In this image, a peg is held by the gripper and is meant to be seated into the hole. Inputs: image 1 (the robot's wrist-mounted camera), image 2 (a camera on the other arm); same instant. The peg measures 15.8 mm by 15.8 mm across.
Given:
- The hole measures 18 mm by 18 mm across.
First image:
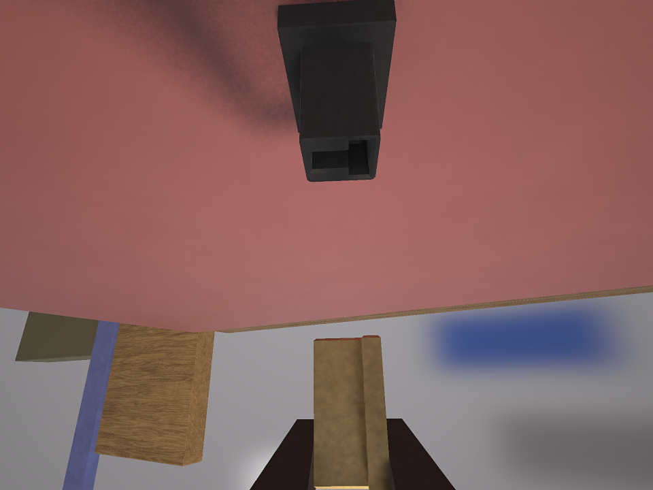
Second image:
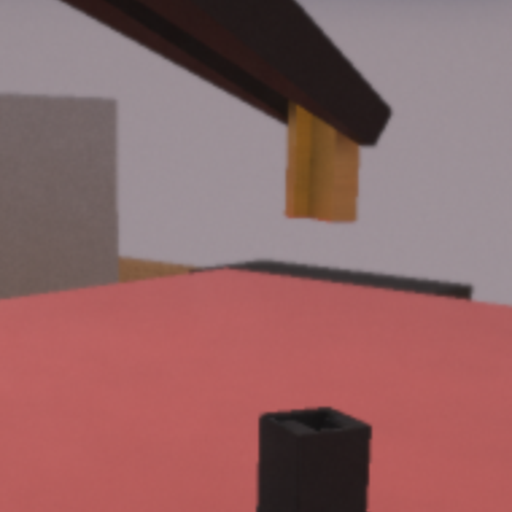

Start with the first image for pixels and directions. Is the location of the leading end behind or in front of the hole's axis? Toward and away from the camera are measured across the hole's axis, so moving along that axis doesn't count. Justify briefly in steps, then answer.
The first image: leading end at [346, 339], hole at [340, 161]
The second image: leading end at [327, 219], hole at [315, 419]
Let g be the gap along the axis, d the offset away from the first image's camera, and s the offset to the right in the first image
s ≈ 0.0 mm
In the first image it looks 43.4 mm out along the axis: 0.83 g + 0.56 d = 43.4
In the second image it looks 0.9 mm across the axis (right is positive): 0.86 d - 0.52 s = 0.9
Solving: g = 51.6 mm, d = 1.0 mm
Final answer: Behind
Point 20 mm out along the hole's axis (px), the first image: [342, 222]
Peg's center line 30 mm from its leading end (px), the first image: [351, 479]
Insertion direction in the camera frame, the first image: [-0.01, -0.93, 0.36]
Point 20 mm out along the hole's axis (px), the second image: [318, 344]
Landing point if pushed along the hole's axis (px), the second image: [318, 419]
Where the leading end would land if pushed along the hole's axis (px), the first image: [340, 163]
